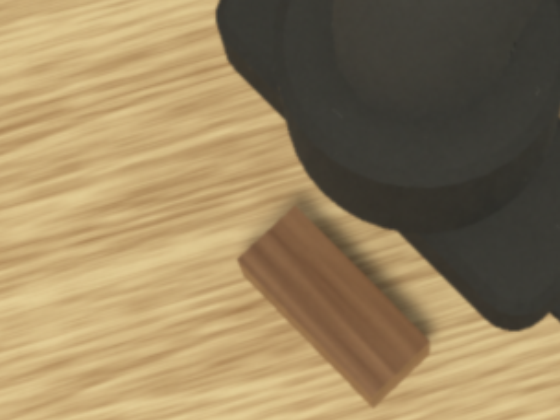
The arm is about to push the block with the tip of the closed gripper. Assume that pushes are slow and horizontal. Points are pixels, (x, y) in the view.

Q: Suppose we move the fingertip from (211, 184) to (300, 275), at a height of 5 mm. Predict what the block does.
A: It slides along with almost no turn.
